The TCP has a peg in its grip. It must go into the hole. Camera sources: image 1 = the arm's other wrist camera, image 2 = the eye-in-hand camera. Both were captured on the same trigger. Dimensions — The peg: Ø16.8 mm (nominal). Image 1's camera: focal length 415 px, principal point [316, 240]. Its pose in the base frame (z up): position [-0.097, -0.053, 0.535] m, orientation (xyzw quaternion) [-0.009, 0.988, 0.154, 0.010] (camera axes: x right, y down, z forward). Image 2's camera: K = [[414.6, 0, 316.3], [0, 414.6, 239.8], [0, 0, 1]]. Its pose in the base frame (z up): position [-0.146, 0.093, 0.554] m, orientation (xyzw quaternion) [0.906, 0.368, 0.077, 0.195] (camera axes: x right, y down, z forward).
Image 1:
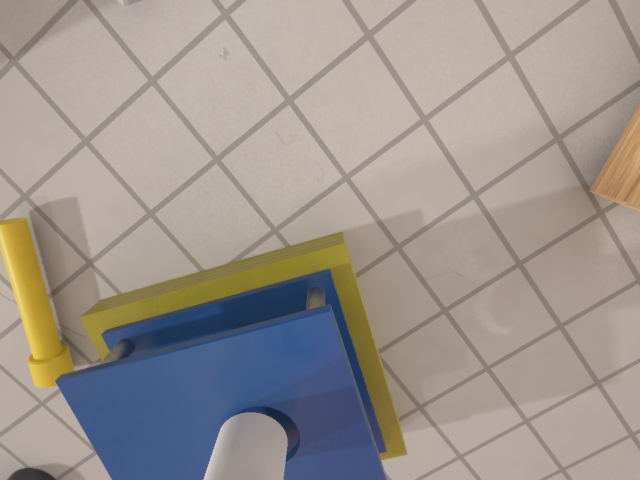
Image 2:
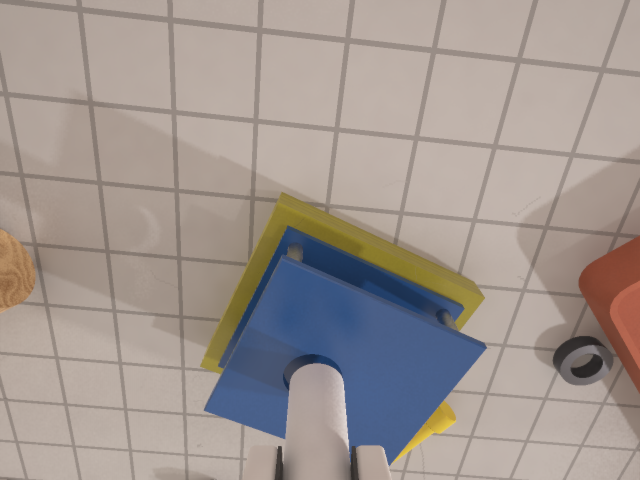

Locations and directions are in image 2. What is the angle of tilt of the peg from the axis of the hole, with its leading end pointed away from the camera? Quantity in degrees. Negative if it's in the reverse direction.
0
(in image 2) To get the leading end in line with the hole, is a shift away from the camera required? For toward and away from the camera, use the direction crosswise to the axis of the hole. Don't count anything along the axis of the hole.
no
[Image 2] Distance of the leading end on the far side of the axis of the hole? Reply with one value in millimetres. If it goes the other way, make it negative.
1.6
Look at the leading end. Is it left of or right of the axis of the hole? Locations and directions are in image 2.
right
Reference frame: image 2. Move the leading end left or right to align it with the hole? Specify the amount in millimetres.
left, 1.3 mm
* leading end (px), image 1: [253, 440]
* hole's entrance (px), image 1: [262, 437]
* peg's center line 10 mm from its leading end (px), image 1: [245, 475]
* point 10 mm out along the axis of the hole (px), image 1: [255, 472]
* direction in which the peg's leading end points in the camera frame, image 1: [0.03, -0.31, 0.95]
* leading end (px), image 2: [316, 384]
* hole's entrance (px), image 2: [312, 377]
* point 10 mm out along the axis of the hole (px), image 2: [312, 402]
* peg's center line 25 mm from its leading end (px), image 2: [316, 455]
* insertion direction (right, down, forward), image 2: [0.00, -0.41, 0.91]
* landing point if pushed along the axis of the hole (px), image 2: [316, 381]
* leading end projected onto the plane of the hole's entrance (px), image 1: [253, 436]
